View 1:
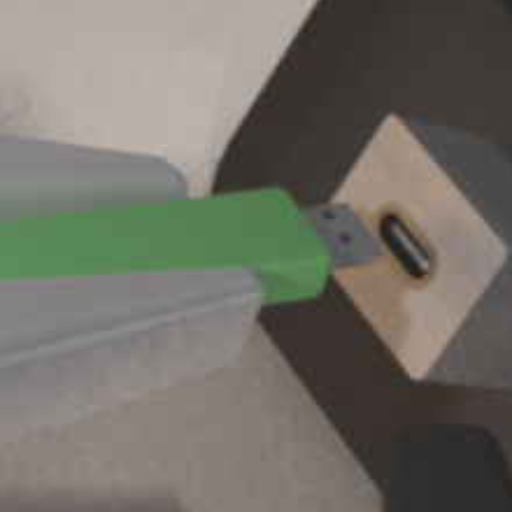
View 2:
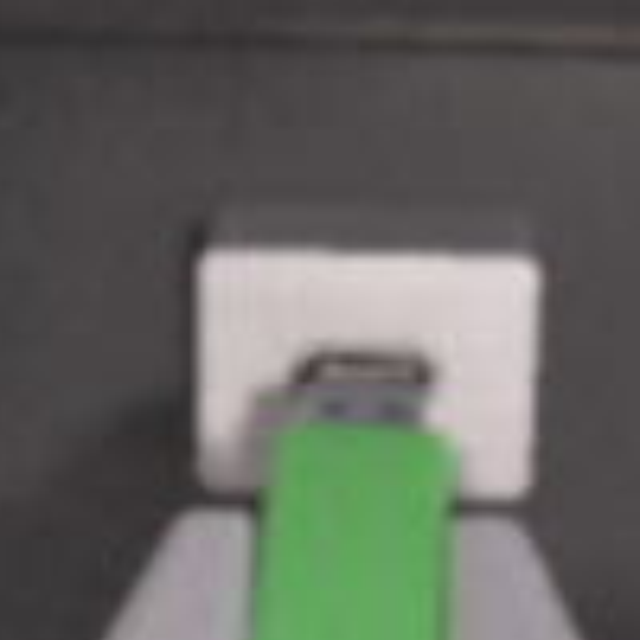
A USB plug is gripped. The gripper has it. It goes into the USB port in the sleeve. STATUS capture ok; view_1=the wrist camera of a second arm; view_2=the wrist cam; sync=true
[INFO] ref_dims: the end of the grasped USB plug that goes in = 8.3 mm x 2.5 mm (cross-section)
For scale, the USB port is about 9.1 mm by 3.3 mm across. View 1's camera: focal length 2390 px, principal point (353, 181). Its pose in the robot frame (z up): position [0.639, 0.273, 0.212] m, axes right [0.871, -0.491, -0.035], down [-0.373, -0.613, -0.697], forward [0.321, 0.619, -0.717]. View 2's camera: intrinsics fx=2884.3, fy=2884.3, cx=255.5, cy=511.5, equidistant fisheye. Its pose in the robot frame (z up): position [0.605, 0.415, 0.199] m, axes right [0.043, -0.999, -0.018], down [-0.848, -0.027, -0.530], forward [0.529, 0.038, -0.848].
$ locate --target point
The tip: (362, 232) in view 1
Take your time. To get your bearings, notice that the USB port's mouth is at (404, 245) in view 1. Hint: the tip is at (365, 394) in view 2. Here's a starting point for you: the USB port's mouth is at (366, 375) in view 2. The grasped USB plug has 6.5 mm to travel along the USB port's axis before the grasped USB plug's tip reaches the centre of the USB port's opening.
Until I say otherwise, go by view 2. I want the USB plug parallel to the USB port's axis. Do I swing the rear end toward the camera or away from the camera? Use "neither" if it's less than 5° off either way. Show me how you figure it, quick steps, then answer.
If it were straight, the USB plug would be seen about 18° from end-on
It's seen about 37° from end-on
Its rear end leans 37 - 18 = 19° away from the camera, so its tip points toward the camera
Final answer: toward
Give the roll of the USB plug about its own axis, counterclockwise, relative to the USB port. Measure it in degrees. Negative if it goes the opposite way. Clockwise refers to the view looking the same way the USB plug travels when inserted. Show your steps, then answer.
Across its tip, its midline runs from (304, 392) to (426, 396)
Matched to the USB port, that would run from (304, 392) to (426, 396)
So it's rolled about 0°
Final answer: 0
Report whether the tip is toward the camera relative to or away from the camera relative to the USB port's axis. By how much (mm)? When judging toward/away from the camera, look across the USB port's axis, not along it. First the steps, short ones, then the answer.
View 2: tip at (365, 394), USB port at (366, 375)
View 1: tip at (362, 232), USB port at (404, 245)
Let g be the gap along the axis, d the offset away from view 2's camera, and s the offset to the right in view 2
s ≈ 0.0 mm
In view 2 it looks 1.3 mm out along the axis: 0.29 g + 0.96 d = 1.3
In view 1 it looks 4.3 mm out along the axis: 0.7 g + 0.38 d - 0.6 s = 4.3
Solving: g = 6.5 mm, d = -0.6 mm
Final answer: 0.6 mm toward
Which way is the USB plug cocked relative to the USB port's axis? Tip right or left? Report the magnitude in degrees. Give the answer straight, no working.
1° right
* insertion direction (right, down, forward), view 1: [0.71, 0.14, 0.69]
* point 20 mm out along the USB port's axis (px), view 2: (363, 469)
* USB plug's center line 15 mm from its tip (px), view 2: (355, 536)
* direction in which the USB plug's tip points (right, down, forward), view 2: [0.07, -0.63, 0.78]
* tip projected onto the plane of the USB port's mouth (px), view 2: (366, 366)
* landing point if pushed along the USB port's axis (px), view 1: (407, 240)
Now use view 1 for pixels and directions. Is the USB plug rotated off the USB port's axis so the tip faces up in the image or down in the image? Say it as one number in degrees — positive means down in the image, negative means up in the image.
-15
